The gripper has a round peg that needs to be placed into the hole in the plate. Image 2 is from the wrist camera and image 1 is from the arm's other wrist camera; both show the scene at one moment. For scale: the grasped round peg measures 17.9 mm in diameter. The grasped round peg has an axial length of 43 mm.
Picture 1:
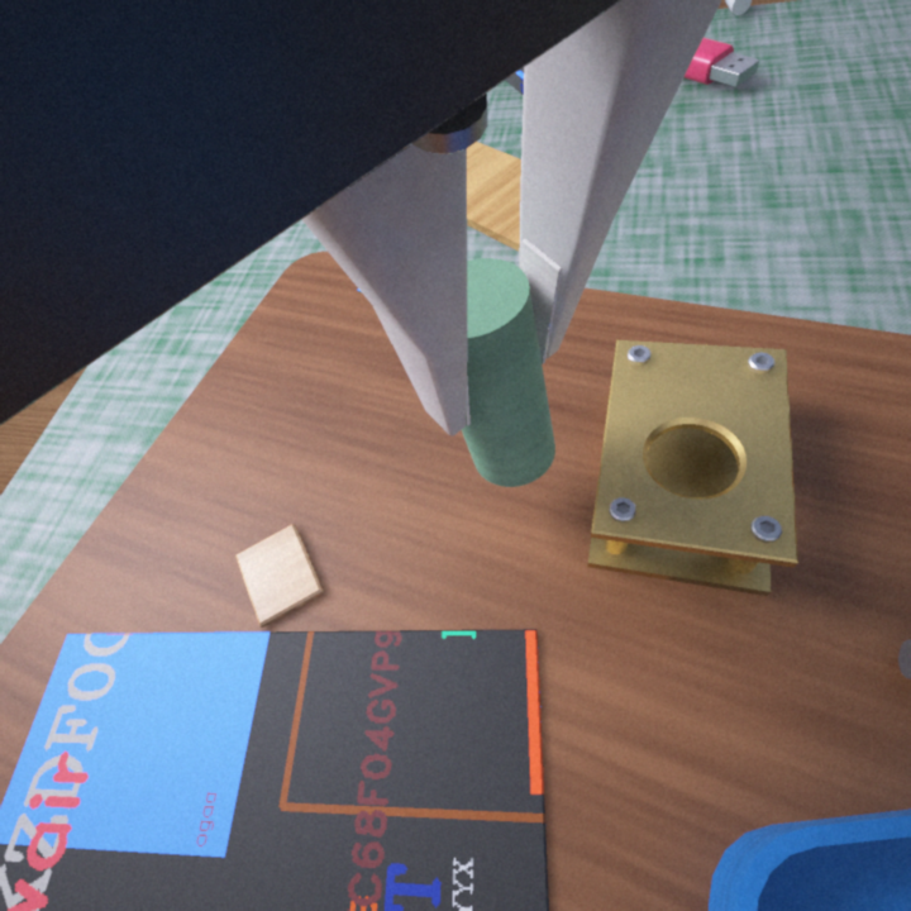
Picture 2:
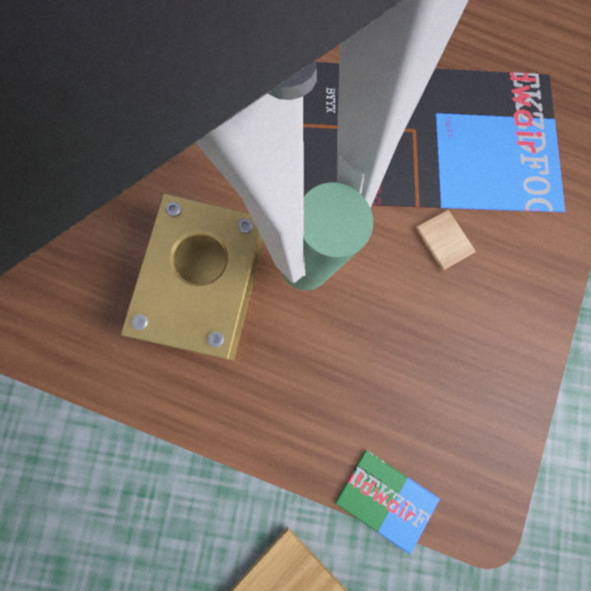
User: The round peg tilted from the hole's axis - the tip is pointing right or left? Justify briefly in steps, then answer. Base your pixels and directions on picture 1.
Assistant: Tip at (514, 451)
30 mm back along its center line: (487, 354)
If it were straight, that would be at (501, 356)
The difference has a component of 14.3 px left
At about 5.69 px/mm, that's 14.3 / 5.69 = 2.5 mm
Its upper end leans asin(2.5 / 30) = 5° that way, so its tip points right
Final answer: Right
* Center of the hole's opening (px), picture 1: (693, 456)
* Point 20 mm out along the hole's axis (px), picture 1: (715, 396)
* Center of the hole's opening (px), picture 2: (199, 258)
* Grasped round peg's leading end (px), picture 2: (305, 265)
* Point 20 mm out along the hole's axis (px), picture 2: (185, 238)
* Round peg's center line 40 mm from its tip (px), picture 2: (332, 223)
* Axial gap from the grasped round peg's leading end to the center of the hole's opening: 2.6 mm
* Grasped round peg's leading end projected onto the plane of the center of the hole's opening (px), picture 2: (304, 267)
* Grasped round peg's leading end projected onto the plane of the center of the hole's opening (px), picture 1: (514, 458)
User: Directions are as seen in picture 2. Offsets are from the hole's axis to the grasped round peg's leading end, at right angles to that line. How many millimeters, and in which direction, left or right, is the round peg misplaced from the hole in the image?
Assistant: 35.5 mm, right
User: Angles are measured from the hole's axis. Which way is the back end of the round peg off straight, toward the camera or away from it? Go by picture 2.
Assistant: Toward the camera, by 3°.
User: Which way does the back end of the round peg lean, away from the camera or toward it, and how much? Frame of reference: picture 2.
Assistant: Toward the camera, 3 degrees.
